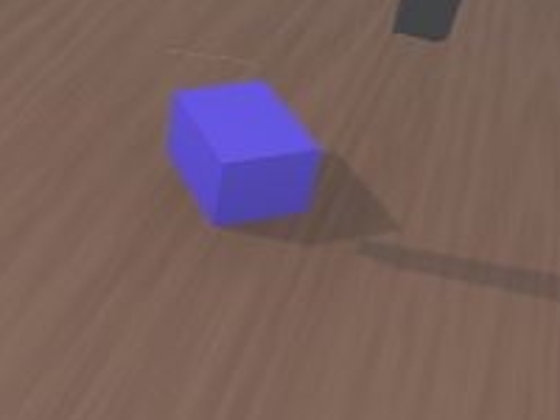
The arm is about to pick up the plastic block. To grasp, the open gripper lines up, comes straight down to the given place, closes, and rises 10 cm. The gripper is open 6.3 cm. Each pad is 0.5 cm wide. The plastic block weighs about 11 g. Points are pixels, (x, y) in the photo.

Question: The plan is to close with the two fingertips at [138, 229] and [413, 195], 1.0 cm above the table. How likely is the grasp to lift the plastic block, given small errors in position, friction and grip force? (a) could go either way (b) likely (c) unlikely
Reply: c
